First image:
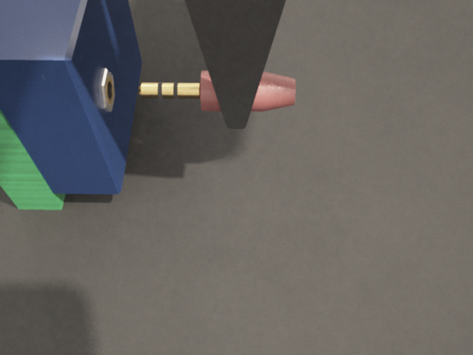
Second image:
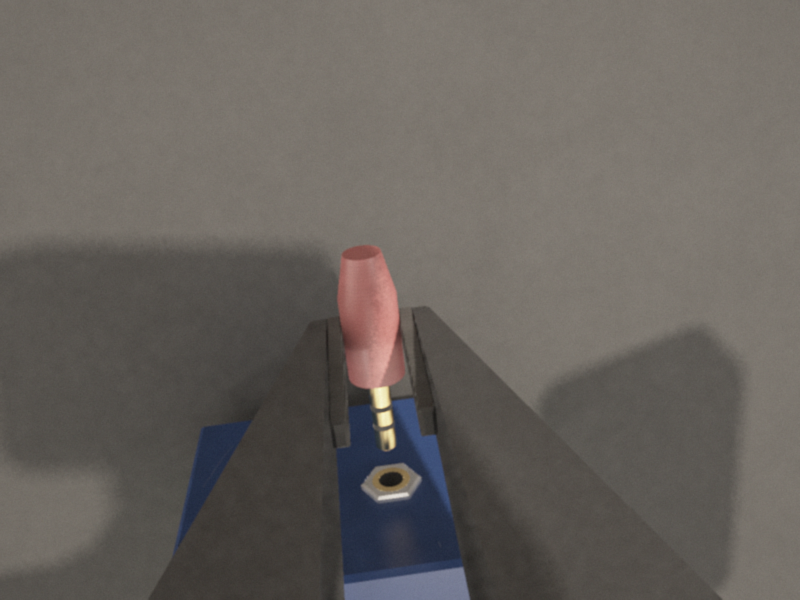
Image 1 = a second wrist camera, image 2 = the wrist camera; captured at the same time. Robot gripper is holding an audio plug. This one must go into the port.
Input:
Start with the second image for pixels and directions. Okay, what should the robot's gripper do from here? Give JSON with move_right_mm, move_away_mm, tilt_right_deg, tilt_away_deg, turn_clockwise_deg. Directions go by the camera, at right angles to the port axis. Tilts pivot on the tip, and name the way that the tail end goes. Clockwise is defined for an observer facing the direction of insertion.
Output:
{"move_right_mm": 0.0, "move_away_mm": 0.2, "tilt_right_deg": 0, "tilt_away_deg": 0, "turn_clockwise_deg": 0}
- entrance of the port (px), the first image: (109, 90)
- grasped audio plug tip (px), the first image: (140, 90)
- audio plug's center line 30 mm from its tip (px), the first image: (272, 91)
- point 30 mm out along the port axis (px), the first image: (242, 92)
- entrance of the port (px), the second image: (391, 479)
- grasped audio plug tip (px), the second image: (386, 446)
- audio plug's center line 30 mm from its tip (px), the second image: (365, 282)
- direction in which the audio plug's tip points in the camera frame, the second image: [0.10, 0.90, 0.43]
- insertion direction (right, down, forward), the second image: [0.10, 0.90, 0.43]
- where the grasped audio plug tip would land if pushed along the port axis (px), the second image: (391, 480)
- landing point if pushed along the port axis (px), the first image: (109, 89)
